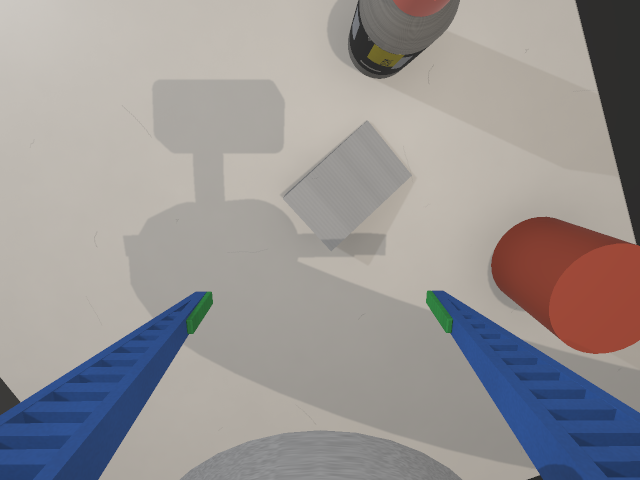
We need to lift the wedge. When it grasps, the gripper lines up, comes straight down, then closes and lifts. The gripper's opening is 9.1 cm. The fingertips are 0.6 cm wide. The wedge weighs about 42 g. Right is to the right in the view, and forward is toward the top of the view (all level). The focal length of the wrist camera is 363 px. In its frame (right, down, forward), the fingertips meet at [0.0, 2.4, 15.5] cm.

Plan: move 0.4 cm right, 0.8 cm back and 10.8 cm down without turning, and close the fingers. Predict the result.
It slips out as the fingers close.

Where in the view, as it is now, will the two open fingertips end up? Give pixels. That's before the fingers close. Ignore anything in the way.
[261, 244] and [387, 244]

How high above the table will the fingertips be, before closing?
1.5 cm
